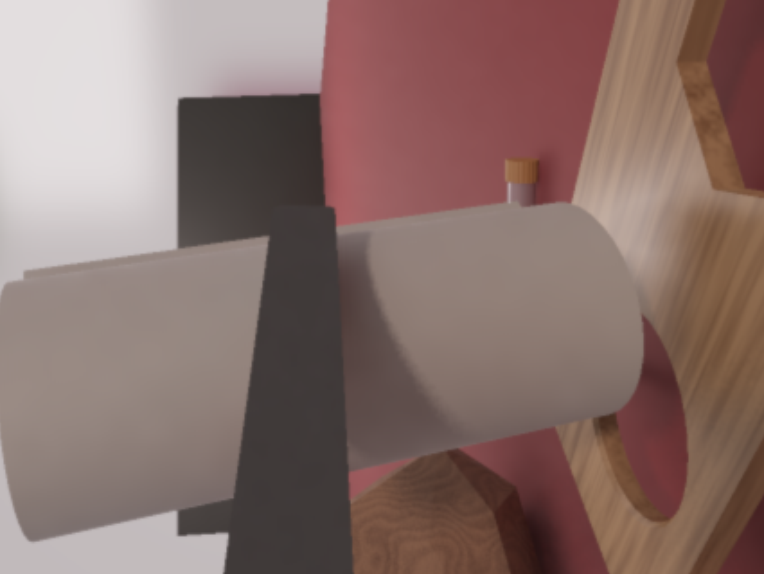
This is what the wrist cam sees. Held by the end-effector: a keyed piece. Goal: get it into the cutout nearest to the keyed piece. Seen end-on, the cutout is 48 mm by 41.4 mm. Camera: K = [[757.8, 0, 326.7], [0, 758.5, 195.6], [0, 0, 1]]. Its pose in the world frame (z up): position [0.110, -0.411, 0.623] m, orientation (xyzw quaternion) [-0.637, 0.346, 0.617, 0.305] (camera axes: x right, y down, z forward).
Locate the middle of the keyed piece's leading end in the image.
[574, 306]

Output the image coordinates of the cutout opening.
[631, 411]

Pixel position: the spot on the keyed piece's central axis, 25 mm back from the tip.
[455, 328]

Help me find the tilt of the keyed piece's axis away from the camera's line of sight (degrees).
60

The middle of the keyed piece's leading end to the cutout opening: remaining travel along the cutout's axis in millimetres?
13 mm

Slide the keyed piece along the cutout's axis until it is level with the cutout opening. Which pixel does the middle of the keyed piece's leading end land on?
[638, 304]

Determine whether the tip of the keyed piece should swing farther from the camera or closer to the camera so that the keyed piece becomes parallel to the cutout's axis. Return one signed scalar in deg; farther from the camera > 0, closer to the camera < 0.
-9

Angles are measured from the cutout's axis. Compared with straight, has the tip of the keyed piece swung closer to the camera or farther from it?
farther

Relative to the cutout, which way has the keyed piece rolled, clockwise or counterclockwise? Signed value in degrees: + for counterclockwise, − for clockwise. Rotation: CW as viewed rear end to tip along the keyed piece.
-2

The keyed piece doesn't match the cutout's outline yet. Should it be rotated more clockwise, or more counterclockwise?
It should be rotated more counterclockwise.

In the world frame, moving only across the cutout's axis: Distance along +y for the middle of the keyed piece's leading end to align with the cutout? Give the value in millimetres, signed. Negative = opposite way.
-9

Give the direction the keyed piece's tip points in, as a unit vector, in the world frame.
[-0.03, 0.20, -0.98]

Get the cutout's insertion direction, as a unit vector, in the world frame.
[0.00, 0.00, -1.00]

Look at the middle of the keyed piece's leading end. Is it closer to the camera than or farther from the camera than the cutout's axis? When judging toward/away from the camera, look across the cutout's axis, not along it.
closer

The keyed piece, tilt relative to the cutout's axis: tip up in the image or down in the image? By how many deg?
7 deg up

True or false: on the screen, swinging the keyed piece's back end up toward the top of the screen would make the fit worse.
False

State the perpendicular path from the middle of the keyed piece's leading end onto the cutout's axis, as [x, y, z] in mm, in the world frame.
[-21.1, -8.9, 0.0]

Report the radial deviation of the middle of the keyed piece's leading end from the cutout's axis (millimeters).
23
